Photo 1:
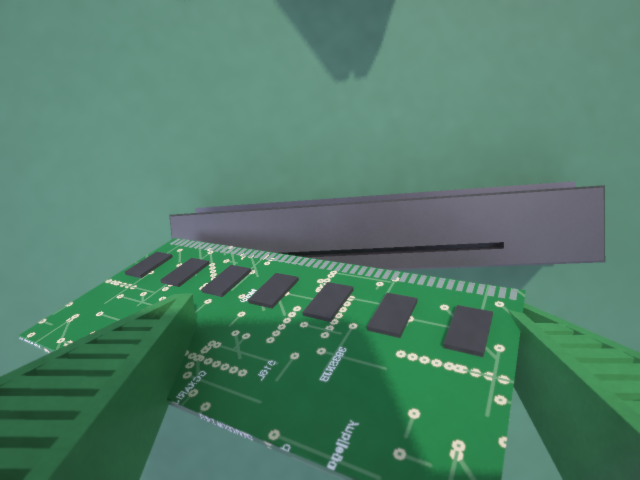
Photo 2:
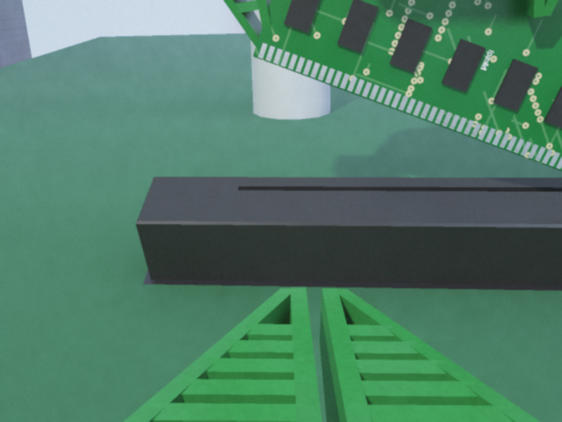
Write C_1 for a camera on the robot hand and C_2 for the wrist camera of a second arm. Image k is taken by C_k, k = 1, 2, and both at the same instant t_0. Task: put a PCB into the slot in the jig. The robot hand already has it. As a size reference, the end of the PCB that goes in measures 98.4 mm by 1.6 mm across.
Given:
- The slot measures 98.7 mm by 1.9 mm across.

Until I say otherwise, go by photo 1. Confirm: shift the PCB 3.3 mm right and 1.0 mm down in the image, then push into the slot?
Not yet. Tilt the PCB's tail end 18.8° right and 22.7° up in the image, pivoting on its leading end. Twist it 3.5° counterclockwise, as seen from its tail end. Then make that move, and push it straight in.
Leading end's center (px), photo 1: (311, 260)
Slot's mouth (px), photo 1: (335, 253)
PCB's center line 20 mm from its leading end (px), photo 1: (267, 306)
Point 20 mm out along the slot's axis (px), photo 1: (325, 263)
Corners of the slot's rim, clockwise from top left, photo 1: (194, 256), (495, 242), (495, 249), (194, 262)
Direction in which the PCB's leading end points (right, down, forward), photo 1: [0.46, -0.46, 0.76]
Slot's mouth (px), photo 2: (409, 189)
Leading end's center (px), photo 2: (432, 123)
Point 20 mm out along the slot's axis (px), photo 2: (418, 128)
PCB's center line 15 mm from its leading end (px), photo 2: (457, 66)
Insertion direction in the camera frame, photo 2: [0.04, 0.76, 0.64]
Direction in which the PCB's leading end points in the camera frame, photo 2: [-0.33, 0.89, 0.30]
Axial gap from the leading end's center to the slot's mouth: 22.5 mm
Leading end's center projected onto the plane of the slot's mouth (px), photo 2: (421, 191)
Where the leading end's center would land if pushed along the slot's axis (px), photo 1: (324, 249)
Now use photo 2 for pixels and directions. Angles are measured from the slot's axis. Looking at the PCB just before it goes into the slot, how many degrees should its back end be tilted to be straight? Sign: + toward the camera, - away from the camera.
+26.4°
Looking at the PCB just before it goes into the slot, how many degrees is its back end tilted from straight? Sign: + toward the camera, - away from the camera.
-26.4°
